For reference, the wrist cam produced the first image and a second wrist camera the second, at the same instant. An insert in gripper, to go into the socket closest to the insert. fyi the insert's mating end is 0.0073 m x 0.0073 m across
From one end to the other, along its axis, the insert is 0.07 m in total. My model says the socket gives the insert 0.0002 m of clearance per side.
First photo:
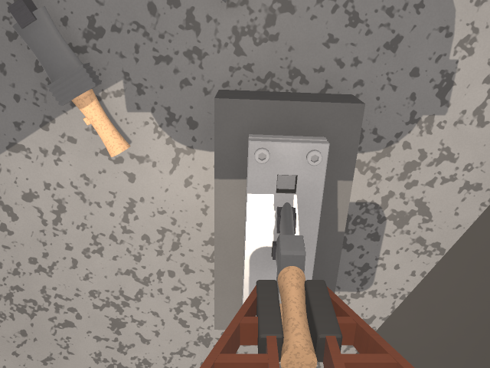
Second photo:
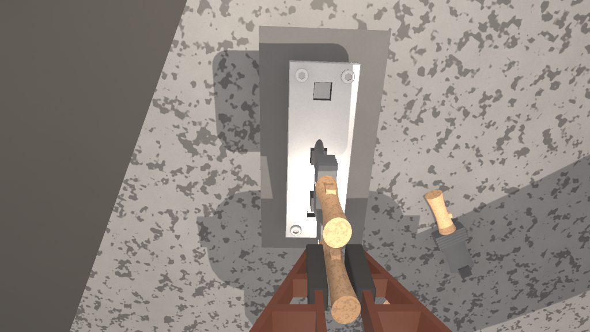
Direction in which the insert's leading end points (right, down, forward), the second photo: [-0.06, -0.36, 0.93]
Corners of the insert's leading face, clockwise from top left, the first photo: (276, 206), (295, 206), (294, 222), (276, 222)
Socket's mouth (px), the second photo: (314, 210)

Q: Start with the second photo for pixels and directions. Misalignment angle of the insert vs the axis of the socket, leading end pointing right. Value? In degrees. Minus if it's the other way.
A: -2

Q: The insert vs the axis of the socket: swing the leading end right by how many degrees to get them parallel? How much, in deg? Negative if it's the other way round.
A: 2
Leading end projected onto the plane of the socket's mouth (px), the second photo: (316, 191)
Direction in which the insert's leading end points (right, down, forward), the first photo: [0.06, -0.41, 0.91]
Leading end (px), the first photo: (285, 214)
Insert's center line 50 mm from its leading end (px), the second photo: (333, 262)
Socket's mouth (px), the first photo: (286, 184)
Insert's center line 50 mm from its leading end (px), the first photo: (293, 301)
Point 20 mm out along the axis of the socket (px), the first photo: (291, 206)
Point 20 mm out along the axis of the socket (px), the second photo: (318, 232)
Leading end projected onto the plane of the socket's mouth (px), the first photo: (284, 208)

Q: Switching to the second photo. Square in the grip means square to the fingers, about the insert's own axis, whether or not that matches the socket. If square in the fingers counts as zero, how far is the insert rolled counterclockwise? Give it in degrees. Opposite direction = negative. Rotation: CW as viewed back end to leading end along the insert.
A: 0

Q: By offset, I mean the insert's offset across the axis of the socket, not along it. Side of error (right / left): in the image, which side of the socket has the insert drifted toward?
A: Right
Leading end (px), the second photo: (316, 196)
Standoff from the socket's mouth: 5.1 mm

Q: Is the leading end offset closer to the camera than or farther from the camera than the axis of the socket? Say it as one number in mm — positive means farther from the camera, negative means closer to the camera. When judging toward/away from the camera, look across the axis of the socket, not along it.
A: -10.9

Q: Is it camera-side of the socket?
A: Yes.

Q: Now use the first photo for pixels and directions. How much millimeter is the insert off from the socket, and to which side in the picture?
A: 2.7 mm to the left

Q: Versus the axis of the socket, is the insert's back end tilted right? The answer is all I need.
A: No

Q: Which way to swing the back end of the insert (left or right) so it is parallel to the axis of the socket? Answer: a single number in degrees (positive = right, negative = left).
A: 2
